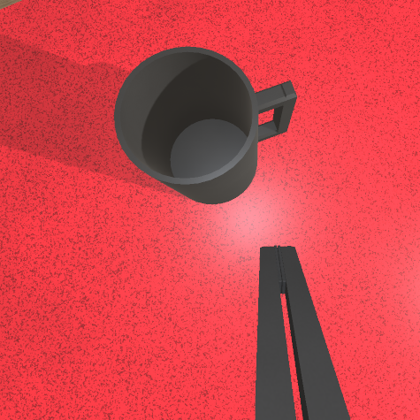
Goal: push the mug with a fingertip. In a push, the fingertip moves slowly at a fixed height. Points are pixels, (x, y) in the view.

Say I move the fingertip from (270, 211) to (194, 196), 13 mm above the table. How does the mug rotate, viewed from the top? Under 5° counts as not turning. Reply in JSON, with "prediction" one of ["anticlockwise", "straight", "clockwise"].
{"prediction": "clockwise"}
